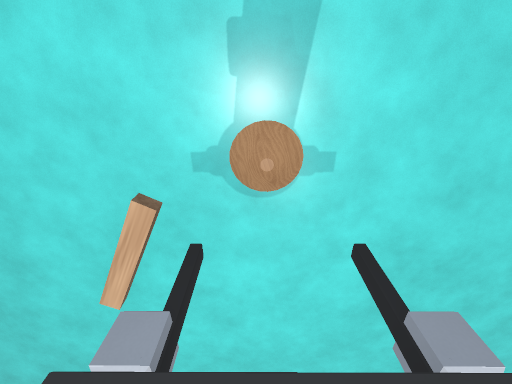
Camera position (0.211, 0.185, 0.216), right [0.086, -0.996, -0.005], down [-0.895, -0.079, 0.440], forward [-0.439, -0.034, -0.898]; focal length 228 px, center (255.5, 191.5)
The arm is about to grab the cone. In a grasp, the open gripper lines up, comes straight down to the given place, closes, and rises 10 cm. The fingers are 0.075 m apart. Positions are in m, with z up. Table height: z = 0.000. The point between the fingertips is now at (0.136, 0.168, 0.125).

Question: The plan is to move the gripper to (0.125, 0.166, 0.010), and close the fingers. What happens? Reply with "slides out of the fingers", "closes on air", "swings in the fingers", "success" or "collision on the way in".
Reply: slides out of the fingers

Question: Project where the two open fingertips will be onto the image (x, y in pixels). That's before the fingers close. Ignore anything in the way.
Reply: (230, 179) and (306, 179)

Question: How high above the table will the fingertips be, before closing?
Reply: 0.010 m

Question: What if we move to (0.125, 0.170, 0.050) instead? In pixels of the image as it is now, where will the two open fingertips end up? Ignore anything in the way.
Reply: (220, 198) and (311, 198)

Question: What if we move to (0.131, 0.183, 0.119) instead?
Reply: (178, 246) and (317, 246)

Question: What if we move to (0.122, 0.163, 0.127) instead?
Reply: (212, 273) and (354, 273)

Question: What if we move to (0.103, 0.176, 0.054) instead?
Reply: (212, 222) and (301, 222)

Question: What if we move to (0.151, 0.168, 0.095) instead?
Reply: (213, 195) and (339, 195)

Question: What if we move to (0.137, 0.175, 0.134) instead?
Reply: (183, 259) and (344, 259)

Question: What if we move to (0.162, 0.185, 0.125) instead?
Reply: (163, 201) and (329, 200)
